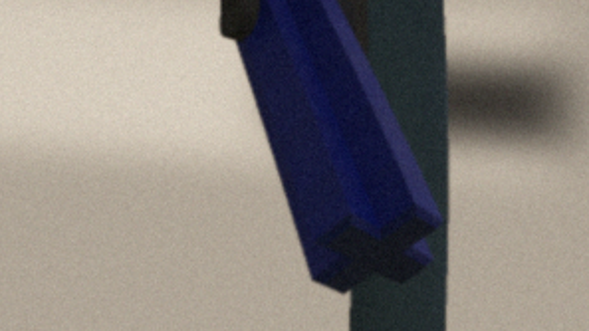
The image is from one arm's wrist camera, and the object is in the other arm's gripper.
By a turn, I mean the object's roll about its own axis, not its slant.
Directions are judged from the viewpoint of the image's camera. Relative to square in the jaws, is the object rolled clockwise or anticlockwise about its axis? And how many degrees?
16° clockwise

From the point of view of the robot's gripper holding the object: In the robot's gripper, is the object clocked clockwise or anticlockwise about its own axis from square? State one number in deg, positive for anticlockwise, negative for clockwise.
16

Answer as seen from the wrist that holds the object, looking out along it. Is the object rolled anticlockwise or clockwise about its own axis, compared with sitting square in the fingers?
Anticlockwise
